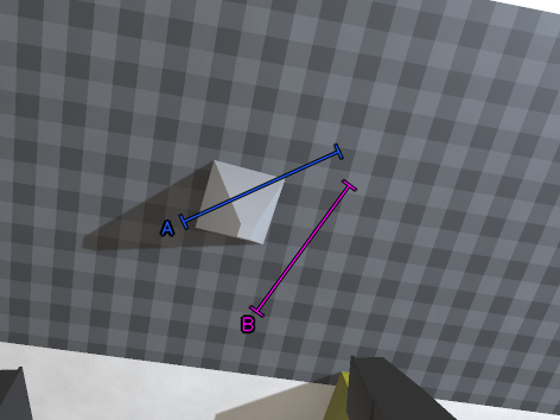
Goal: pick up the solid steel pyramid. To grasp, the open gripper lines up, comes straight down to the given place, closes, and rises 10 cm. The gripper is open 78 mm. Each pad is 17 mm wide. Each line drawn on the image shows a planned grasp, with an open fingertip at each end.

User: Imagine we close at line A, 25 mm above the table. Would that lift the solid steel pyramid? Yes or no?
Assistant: No
